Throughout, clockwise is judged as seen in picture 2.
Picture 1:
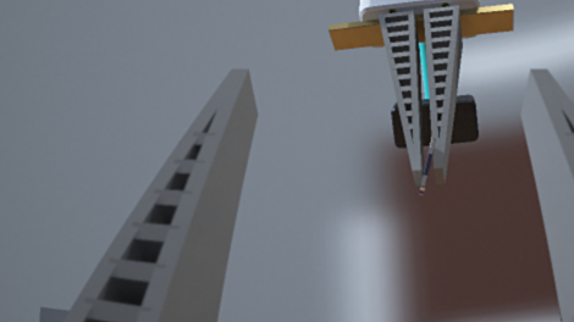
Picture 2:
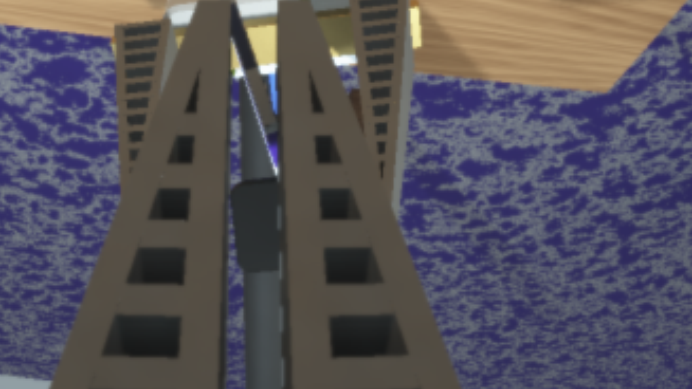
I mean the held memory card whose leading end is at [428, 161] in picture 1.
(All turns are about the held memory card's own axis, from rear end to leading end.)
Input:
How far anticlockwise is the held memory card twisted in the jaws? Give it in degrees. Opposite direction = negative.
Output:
17

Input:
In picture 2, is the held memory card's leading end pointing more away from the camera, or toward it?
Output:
away
